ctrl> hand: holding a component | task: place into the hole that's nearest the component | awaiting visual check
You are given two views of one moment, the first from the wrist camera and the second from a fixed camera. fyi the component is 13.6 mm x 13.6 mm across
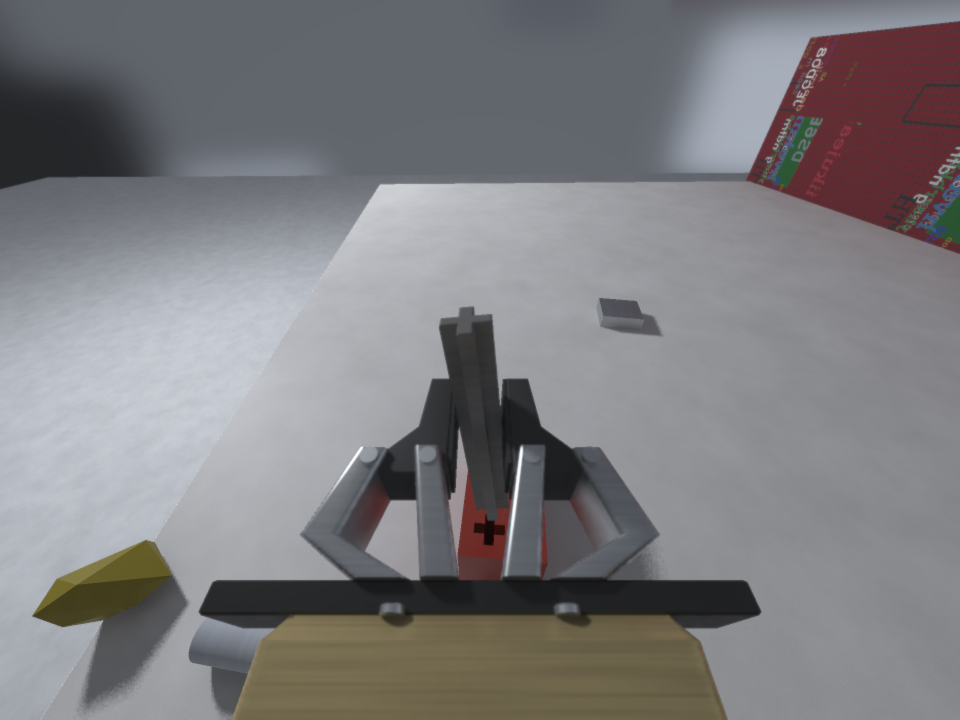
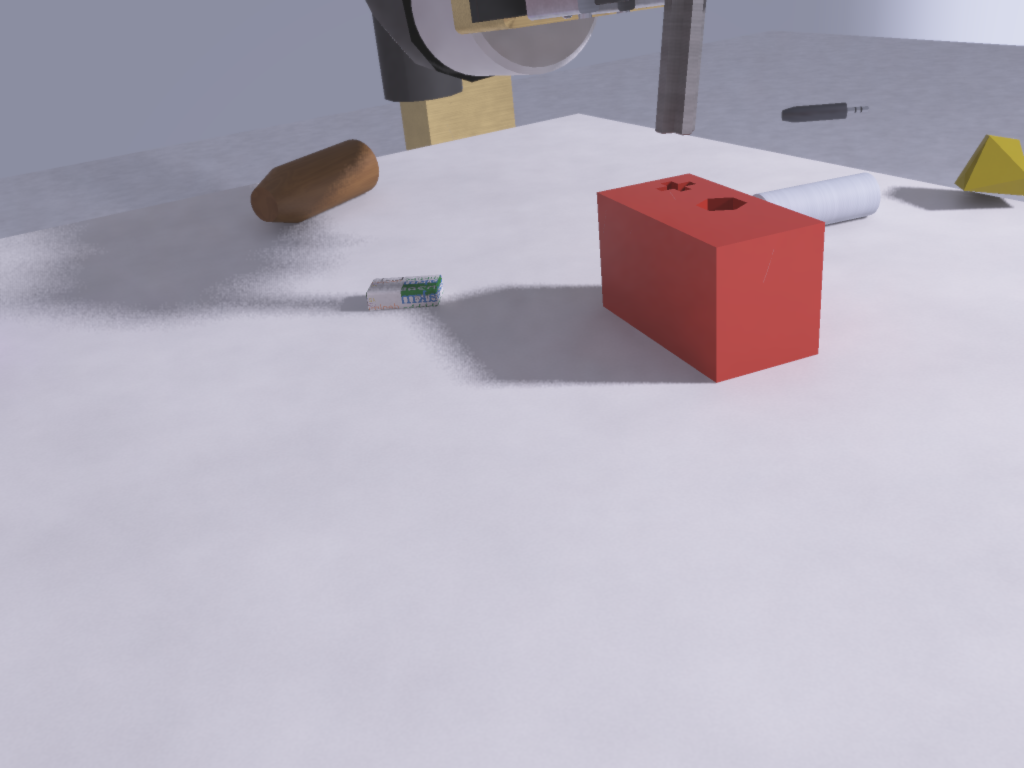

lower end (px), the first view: (492, 504)
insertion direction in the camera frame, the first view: [-0.01, 0.77, 0.64]
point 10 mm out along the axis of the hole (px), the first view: (490, 518)
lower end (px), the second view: (674, 131)
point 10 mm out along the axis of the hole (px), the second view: (675, 158)
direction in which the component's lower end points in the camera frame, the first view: [0.10, 0.78, 0.62]
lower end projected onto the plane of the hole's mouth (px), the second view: (675, 187)
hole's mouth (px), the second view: (675, 186)
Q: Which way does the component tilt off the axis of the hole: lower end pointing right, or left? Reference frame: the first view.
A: right
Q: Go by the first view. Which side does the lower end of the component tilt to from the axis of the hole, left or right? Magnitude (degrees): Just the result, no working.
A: right, 6°
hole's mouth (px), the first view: (489, 528)
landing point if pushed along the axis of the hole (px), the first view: (491, 526)
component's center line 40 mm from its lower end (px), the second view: (684, 7)
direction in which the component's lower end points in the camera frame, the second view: [-0.01, 0.91, 0.42]
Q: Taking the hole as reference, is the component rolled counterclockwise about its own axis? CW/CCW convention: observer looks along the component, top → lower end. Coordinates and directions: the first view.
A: yes
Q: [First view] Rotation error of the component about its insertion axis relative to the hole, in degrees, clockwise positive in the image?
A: -5
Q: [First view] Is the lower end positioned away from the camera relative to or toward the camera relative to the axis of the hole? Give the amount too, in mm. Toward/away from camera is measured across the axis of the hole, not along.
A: away, 1.2 mm
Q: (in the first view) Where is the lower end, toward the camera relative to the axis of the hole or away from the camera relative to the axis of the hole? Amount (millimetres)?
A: away, 1.2 mm
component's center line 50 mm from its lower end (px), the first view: (481, 425)
